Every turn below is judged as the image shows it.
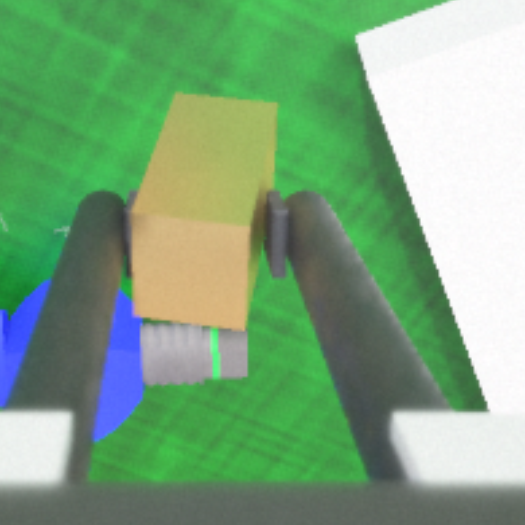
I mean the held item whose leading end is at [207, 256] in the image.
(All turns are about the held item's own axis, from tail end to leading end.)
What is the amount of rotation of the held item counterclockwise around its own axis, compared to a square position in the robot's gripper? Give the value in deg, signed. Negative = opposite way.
-11.0
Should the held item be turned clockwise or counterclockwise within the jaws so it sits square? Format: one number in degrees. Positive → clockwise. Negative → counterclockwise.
-11.0
